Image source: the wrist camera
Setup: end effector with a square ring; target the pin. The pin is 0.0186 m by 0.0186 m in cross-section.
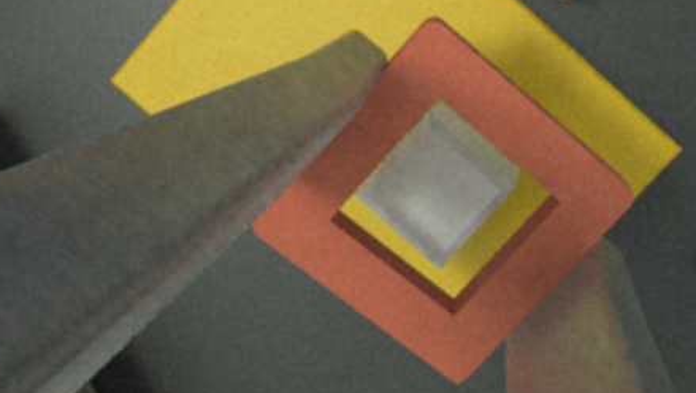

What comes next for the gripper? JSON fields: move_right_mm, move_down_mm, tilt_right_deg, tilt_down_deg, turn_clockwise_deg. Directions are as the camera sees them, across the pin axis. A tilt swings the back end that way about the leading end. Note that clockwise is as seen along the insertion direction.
{"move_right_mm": -3.3, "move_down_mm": 1.5, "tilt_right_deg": -8, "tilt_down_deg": -6, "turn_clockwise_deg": 0}
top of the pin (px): (433, 193)
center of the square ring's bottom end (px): (446, 197)
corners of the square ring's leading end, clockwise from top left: (432, 10), (629, 183), (458, 365), (255, 212)
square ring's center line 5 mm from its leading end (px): (446, 209)
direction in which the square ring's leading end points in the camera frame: [-0.10, -0.23, 0.97]
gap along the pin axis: 9.0 mm
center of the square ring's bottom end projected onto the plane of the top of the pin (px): (453, 184)
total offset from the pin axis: 3.6 mm
